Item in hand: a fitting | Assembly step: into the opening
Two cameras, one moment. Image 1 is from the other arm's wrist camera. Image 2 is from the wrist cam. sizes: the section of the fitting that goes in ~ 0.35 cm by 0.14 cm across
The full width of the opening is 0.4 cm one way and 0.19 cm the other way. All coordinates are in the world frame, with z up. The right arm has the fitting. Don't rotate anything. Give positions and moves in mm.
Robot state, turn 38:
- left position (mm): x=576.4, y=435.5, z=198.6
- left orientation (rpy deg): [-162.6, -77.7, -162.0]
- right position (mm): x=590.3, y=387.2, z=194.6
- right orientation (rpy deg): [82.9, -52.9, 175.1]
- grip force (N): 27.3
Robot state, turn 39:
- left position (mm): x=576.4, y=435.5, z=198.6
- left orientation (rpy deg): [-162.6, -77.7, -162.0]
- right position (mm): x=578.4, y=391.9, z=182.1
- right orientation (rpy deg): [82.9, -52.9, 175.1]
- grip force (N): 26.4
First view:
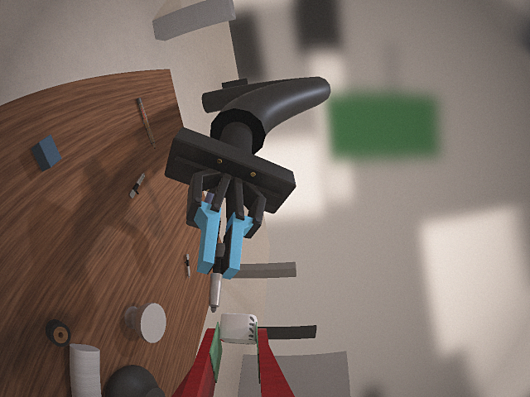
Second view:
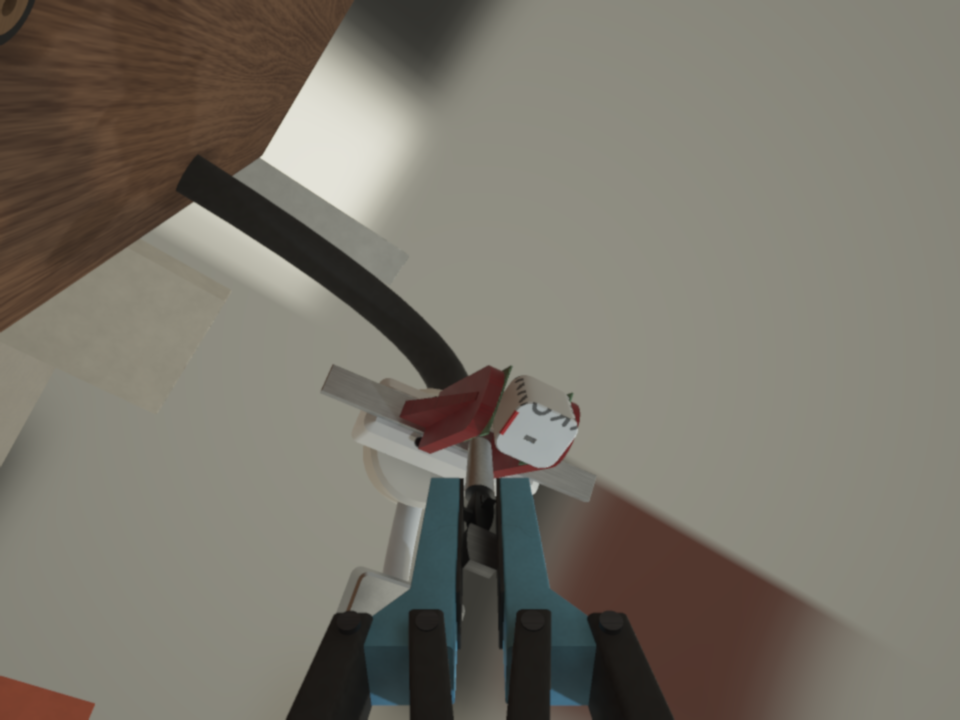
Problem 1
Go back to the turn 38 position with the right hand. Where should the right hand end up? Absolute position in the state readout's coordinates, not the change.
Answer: x=590.3, y=387.2, z=194.6
